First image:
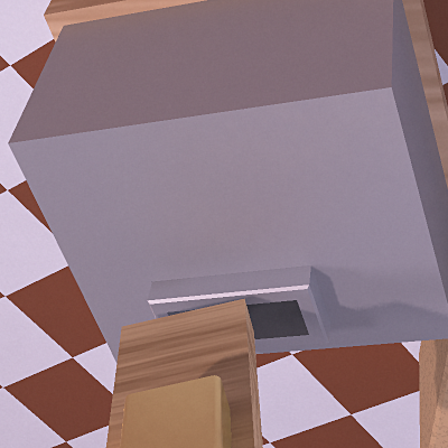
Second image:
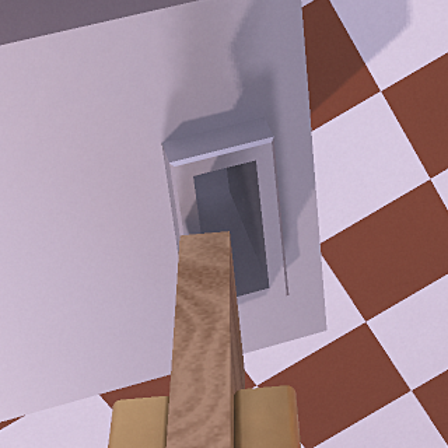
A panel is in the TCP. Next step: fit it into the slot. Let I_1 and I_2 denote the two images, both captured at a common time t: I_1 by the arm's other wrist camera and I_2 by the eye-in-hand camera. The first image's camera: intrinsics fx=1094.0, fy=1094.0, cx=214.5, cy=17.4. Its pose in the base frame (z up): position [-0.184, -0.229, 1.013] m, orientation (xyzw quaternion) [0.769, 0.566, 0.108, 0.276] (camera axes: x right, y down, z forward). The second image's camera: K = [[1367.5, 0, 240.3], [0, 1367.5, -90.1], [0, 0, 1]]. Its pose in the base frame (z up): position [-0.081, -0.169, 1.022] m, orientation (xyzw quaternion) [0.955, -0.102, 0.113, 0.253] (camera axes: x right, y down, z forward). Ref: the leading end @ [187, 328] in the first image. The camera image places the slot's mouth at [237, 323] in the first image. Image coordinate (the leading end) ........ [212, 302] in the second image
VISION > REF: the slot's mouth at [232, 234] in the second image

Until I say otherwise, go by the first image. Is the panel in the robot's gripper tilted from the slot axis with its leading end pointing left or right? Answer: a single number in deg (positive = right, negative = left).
-6
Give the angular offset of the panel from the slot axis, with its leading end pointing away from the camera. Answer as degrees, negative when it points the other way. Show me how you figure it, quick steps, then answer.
Leading end at [187, 328]
10 mm back along its center line: [186, 368]
If it were straight, that would be at [176, 383]
The difference has a component of 13.9 px closer to the camera
At about 4.53 px/mm, that's 13.9 / 4.53 = 3.1 mm
Its tail end leans asin(3.1 / 10) = 18° that way, so its leading end points farther from the camera
Final answer: +18
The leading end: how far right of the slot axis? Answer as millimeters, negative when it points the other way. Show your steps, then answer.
Leading end at [187, 328], slot at [237, 323]
Gap along the axis ≈ 4.0 mm
Pushed straight in, it lands at [192, 308]
Its miss has a component of 47.4 px left
Scale that way ≈ 6.55 px/mm
Offset = 47.4 / 6.55 = 7.2 mm
Final answer: -7.2
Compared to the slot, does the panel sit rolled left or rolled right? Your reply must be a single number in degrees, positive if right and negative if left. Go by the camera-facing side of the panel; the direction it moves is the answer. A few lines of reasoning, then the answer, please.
Across its leading end, its midline runs from [127, 342] to [249, 314]
Matched to the slot, that would run from [127, 343] to [248, 313]
So it's rolled about 1° right
Final answer: +1
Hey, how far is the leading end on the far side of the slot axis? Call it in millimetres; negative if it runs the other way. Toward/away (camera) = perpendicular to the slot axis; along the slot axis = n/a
-1.3
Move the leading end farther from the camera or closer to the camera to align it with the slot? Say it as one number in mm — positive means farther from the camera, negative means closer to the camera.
+1.3
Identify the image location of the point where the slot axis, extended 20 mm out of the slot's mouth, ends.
[218, 436]
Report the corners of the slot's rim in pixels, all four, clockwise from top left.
[166, 312], [296, 300], [309, 334], [181, 345]
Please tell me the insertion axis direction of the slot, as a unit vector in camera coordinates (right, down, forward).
[0.15, -0.55, 0.82]
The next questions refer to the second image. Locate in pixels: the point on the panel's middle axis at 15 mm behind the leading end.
[211, 379]
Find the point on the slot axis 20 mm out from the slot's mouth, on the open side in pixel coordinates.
[281, 355]
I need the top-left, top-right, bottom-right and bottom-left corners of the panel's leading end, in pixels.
[179, 234], [229, 230], [244, 367], [196, 372]
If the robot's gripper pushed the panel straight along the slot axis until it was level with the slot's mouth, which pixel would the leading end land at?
[204, 279]
